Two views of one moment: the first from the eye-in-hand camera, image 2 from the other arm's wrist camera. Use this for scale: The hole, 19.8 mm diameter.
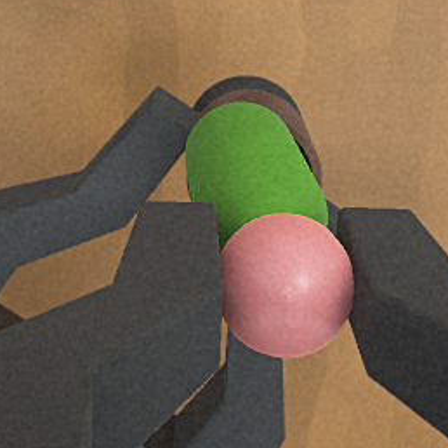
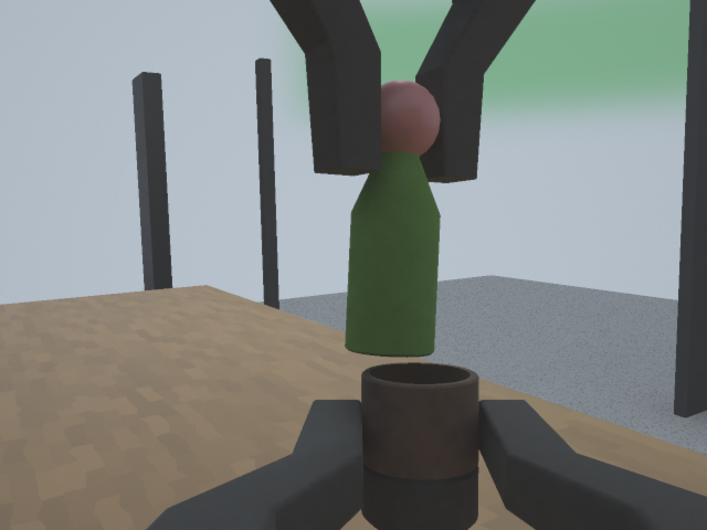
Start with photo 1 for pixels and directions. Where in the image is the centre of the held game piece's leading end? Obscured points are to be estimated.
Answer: [239, 154]
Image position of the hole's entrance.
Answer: [254, 180]
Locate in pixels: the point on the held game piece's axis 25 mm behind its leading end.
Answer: [259, 212]
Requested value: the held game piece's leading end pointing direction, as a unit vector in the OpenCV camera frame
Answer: [-0.06, -0.20, 0.98]
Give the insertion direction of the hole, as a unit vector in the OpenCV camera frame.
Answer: [0.00, -0.20, 0.98]
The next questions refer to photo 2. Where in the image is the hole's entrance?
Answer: [419, 372]
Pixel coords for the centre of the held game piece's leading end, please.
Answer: [389, 350]
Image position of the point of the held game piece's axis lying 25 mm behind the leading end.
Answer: [394, 227]
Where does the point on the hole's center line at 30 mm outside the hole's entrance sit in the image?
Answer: [420, 220]
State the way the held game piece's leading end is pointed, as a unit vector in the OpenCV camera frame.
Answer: [-0.05, 1.00, 0.00]
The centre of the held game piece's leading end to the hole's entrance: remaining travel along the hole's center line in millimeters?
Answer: 3.8 mm
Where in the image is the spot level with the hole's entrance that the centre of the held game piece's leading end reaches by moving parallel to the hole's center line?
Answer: [389, 369]
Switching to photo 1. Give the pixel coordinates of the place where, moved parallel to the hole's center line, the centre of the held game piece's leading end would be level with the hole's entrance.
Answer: [238, 147]
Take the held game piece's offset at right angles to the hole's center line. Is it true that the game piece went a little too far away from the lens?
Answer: No
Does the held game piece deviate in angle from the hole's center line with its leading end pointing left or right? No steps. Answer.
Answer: left
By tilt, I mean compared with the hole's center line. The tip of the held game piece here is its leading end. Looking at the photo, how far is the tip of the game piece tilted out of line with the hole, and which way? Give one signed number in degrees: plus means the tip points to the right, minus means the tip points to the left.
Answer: -3.2°
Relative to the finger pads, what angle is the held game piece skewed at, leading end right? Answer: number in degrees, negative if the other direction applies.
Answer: -3.2
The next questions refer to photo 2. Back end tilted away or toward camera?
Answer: away
